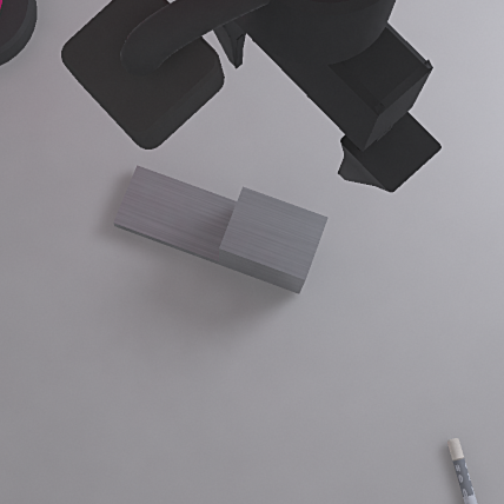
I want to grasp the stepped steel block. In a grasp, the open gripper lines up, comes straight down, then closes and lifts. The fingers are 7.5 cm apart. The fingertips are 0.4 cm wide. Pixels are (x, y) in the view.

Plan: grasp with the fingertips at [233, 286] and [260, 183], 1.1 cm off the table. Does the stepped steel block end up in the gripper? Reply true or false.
true
